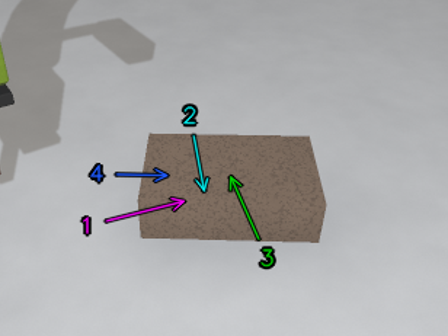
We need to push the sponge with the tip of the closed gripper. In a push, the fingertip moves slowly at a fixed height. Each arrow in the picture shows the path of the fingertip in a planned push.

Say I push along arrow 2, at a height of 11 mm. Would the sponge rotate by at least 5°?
Yes.
